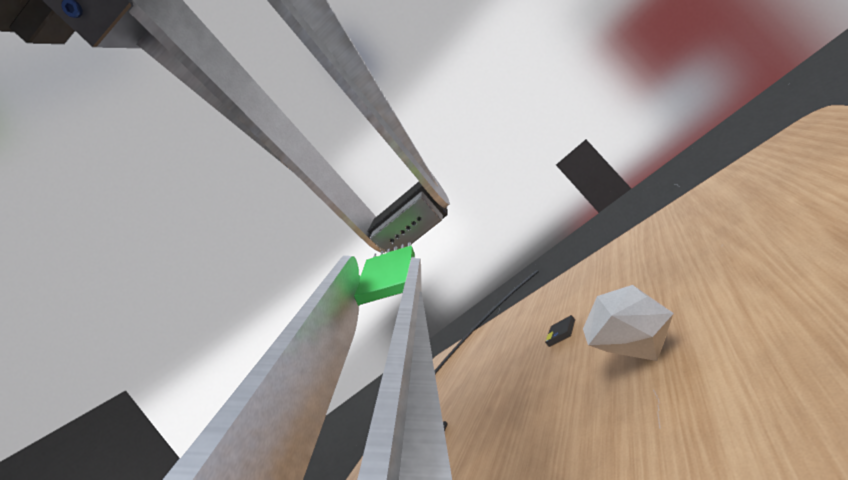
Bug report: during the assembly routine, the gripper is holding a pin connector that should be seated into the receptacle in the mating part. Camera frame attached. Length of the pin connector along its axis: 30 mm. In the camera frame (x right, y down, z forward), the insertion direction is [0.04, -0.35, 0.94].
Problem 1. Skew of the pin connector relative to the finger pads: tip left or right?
Left
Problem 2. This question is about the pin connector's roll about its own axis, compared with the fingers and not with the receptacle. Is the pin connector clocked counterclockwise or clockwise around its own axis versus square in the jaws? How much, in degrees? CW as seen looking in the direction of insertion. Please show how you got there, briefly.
Across its tip, its midline runs from (374, 254) to (410, 243)
Square in the fingers, that would run from (373, 248) to (411, 249)
So it's rolled about 19° counterclockwise
Answer: Counterclockwise, 19°
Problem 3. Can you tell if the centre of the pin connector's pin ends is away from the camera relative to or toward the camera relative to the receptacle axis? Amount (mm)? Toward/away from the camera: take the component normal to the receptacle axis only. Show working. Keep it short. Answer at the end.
Tip at (392, 249), receptacle at (405, 230)
Gap along the axis ≈ 3.2 mm
Pushed straight in, it lands at (393, 245)
Its miss has a component of 18.3 px away from the camera
Scale that way ≈ 2.66 px/mm
Offset = 18.3 / 2.66 = 6.9 mm
Answer: Away, 6.9 mm
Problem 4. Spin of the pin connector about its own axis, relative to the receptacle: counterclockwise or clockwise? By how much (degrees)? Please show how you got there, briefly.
Across its tip, its midline runs from (374, 254) to (410, 243)
Matched to the receptacle, that would run from (378, 260) to (406, 237)
So it's rolled about 22° clockwise
Answer: Clockwise, 22°
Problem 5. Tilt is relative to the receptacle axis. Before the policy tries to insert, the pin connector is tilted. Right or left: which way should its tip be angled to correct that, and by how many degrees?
Right, 2 degrees
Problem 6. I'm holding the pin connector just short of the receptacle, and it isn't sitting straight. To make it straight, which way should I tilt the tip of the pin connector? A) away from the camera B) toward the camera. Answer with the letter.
A
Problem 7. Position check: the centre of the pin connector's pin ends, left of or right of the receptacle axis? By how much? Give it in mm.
Left, 2.6 mm
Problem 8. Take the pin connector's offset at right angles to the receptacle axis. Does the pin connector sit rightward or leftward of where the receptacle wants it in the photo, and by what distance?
Leftward, 2.6 mm
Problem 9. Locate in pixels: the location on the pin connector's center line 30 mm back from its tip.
(382, 293)
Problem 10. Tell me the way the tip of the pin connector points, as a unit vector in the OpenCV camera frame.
[0.01, -0.38, 0.92]
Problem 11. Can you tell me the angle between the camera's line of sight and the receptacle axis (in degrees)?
20°
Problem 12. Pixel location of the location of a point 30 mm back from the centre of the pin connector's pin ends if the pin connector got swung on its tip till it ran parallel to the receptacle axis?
(379, 289)
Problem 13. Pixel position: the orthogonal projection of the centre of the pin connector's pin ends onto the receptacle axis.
(404, 233)
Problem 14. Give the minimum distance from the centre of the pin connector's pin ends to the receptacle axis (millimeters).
7.4 mm
